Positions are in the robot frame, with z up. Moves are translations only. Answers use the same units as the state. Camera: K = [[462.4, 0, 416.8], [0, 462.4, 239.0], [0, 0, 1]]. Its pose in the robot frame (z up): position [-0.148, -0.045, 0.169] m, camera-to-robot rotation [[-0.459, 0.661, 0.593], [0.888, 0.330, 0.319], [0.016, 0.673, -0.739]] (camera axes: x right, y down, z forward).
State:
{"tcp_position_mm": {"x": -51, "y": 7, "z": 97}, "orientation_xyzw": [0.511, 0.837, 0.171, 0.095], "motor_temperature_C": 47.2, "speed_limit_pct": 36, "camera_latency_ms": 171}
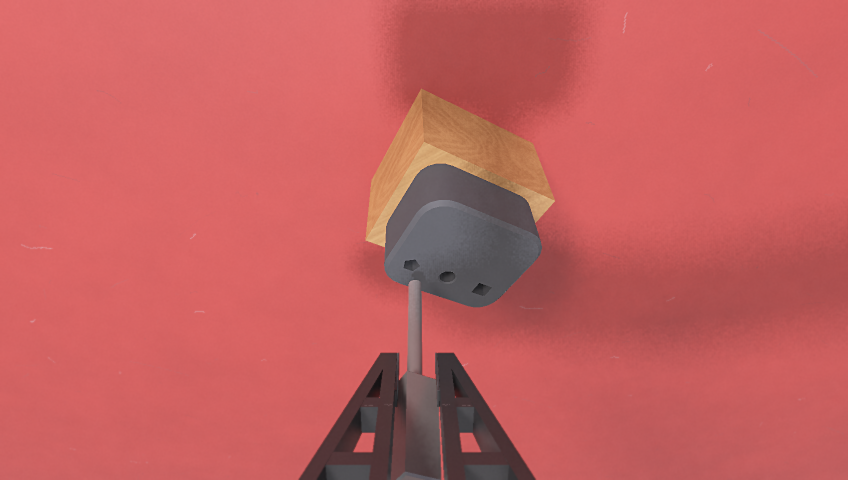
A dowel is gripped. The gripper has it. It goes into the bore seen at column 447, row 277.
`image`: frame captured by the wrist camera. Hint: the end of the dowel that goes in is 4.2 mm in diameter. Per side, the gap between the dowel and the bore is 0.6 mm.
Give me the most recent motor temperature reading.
47.2 C

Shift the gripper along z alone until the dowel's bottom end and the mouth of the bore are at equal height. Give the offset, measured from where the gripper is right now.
{"x": 0, "y": 0, "z": -8}
